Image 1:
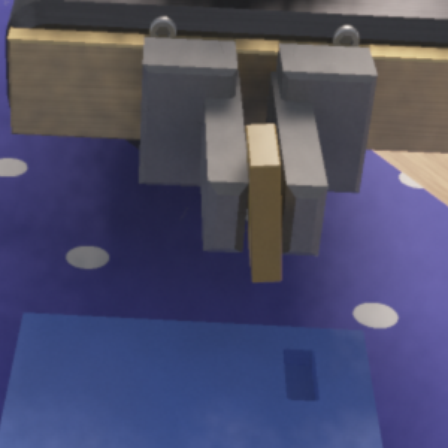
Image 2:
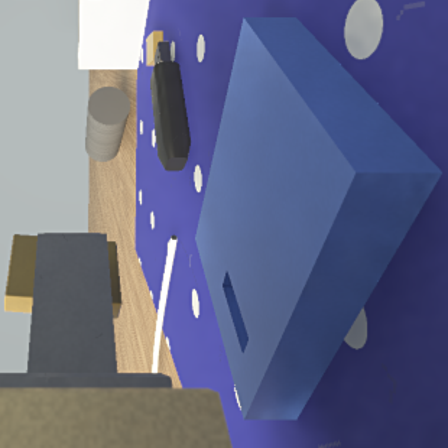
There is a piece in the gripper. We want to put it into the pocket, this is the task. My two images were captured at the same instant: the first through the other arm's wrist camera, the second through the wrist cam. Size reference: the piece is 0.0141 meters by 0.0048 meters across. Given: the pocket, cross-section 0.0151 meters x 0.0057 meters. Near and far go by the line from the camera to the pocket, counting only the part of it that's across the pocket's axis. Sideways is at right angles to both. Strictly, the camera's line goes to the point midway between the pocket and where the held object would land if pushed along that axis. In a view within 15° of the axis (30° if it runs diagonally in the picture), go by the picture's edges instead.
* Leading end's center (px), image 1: [264, 259]
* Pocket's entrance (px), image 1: [300, 374]
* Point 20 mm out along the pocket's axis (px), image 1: [313, 278]
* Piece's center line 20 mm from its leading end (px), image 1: [262, 149]
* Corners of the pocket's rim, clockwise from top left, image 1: [282, 348], [314, 350], [319, 401], [286, 399]
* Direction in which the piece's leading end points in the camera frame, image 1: [0.05, 0.78, 0.62]
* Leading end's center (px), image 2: [117, 278]
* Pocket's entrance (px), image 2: [234, 310]
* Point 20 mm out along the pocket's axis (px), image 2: [135, 310]
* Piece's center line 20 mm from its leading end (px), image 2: [13, 270]
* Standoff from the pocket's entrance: 24.0 mm
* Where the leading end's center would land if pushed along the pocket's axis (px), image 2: [241, 278]
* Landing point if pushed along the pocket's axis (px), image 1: [251, 375]
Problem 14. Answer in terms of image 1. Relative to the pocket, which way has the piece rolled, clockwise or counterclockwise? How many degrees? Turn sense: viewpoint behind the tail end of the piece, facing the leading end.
Counterclockwise, 1°
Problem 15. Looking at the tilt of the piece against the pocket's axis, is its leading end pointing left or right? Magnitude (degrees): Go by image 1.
Right, 6°
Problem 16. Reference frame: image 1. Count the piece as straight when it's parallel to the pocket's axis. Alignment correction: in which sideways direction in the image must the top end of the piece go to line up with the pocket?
Right
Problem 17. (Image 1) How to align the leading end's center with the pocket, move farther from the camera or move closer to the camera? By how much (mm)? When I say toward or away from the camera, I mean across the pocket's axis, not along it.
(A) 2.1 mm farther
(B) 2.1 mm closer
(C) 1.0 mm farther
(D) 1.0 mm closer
A
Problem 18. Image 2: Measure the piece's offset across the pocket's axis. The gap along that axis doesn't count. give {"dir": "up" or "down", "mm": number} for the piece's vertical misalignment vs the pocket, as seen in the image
{"dir": "up", "mm": 5.8}
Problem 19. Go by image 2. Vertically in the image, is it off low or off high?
High
